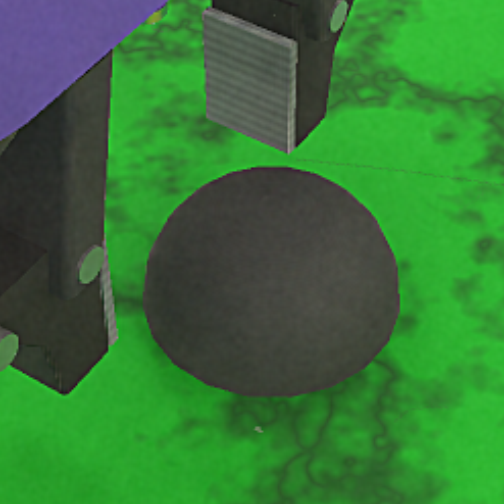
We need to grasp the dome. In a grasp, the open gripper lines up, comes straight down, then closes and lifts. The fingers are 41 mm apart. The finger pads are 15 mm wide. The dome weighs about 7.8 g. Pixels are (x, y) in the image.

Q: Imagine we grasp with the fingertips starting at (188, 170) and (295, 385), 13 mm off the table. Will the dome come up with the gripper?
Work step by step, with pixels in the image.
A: Way in: clear.
The fingers overlap it by 5 mm from their tips.
They meet a corner or a slope.
That's too steep for friction to hold.
Answer: No
